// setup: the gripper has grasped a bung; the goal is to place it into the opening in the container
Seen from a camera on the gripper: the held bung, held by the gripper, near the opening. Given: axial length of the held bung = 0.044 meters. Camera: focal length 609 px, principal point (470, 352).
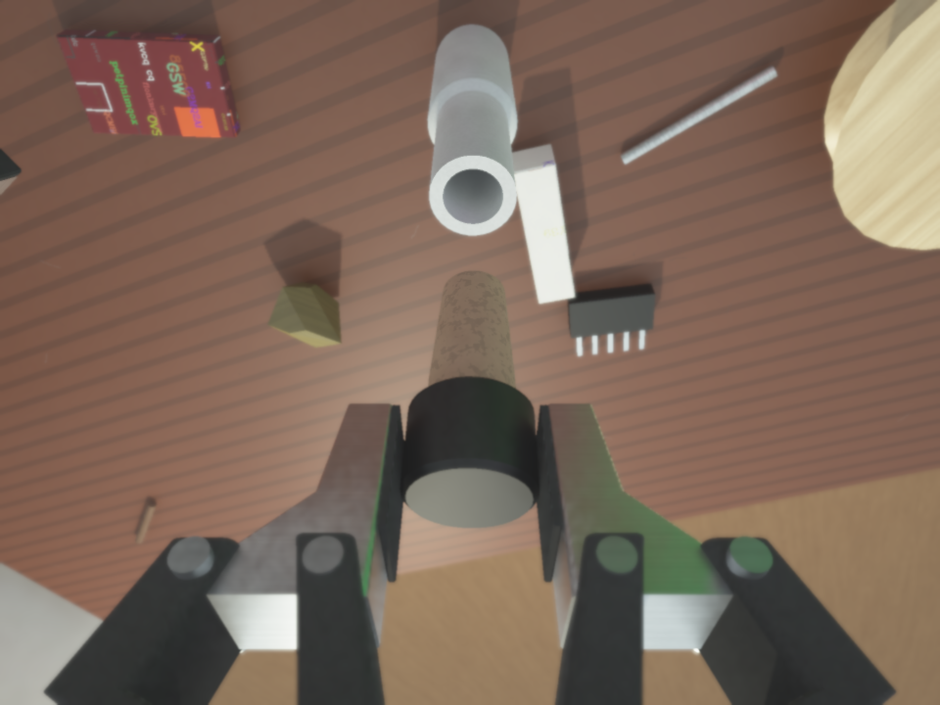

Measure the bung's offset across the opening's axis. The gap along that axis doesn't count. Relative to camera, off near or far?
Near

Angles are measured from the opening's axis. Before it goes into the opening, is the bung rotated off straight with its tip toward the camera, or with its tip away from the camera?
It's rotated with its tip toward the camera.

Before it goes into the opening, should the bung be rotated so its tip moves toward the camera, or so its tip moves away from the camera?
It should be rotated so its tip moves away from the camera.
